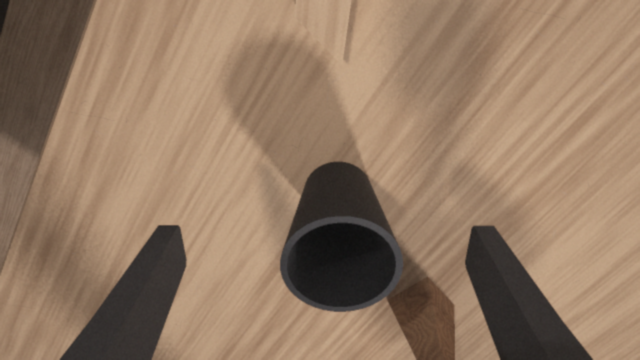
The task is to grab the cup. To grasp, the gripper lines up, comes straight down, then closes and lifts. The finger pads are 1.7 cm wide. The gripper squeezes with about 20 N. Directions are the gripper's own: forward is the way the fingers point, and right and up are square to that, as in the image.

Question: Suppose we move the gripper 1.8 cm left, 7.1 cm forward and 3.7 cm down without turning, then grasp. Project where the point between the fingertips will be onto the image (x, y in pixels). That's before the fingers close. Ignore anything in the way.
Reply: [290, 216]

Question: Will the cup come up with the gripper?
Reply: No.
